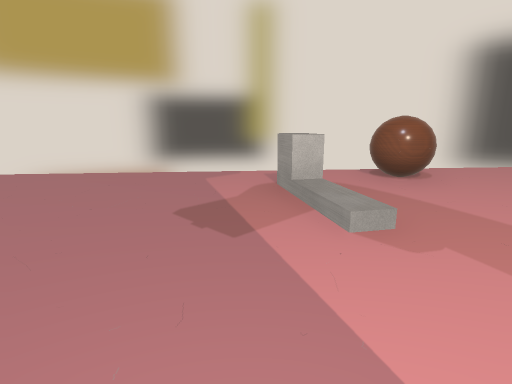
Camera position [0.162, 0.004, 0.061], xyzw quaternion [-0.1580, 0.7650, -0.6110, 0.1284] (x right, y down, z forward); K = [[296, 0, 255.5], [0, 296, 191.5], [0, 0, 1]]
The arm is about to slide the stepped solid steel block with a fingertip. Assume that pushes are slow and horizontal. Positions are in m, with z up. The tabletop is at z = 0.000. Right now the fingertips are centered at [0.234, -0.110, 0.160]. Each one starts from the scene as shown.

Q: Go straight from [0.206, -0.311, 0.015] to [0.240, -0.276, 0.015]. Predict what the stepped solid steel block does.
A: It slides, and turns counterclockwise by about 30° (seen from above).

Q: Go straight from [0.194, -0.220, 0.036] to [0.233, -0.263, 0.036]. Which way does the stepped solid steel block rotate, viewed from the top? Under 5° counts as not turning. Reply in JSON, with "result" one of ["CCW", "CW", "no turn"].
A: {"result": "no turn"}
